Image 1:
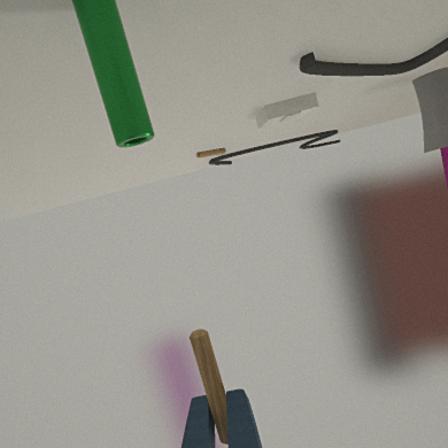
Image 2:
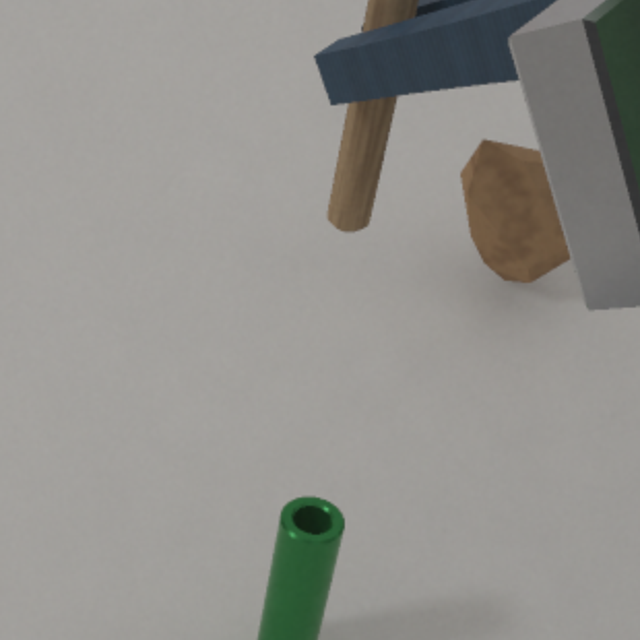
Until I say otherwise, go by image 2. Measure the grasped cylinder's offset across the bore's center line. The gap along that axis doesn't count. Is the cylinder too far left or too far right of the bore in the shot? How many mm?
Left, 3 mm

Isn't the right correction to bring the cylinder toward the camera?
Yes
